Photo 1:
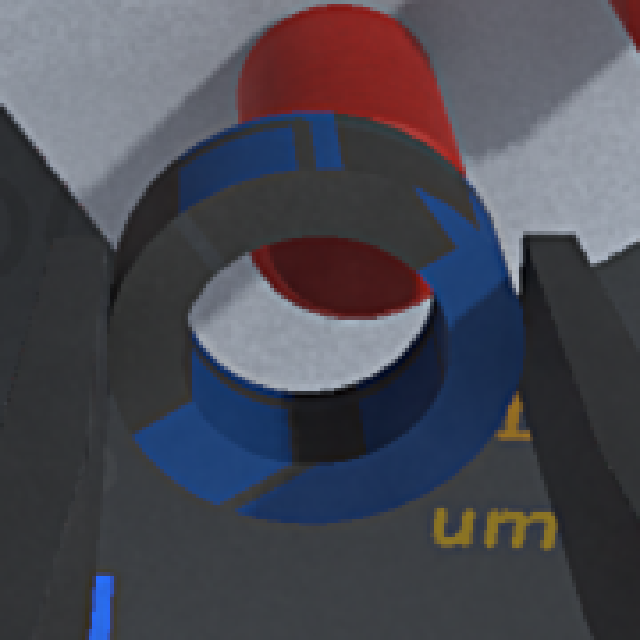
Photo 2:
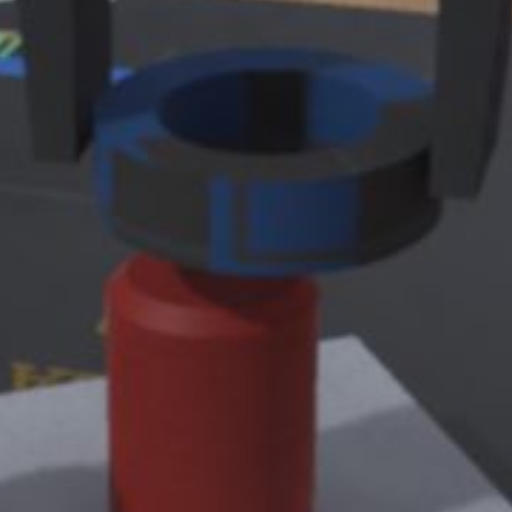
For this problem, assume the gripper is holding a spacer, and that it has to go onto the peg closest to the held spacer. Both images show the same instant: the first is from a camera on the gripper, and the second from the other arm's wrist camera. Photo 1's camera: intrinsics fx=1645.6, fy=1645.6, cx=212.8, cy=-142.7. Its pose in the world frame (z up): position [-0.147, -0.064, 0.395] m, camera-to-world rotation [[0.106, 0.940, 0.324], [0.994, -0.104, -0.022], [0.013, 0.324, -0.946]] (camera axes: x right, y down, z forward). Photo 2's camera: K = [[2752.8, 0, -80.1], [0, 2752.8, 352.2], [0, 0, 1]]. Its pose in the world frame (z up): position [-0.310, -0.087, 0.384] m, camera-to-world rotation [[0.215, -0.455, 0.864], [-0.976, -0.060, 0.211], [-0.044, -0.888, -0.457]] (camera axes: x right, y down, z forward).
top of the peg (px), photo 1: (361, 233)
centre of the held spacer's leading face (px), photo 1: (307, 285)
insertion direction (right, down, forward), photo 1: [-0.01, -0.32, 0.95]
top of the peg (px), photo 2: (212, 271)
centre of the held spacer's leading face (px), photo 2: (267, 202)
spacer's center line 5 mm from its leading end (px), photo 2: (268, 155)
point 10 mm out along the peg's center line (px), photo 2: (212, 177)
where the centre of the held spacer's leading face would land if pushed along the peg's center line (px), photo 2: (266, 275)
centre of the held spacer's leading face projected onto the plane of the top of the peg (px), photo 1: (301, 235)

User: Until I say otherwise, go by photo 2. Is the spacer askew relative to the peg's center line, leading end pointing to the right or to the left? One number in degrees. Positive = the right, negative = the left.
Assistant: 0

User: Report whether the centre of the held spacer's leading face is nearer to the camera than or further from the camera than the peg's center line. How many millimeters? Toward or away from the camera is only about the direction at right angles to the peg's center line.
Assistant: 1.0 mm nearer

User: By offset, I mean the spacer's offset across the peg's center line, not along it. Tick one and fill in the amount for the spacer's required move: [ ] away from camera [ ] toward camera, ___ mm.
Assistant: Away from camera, 1.0 mm

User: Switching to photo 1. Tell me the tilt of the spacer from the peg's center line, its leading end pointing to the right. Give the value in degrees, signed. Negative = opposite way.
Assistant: 0
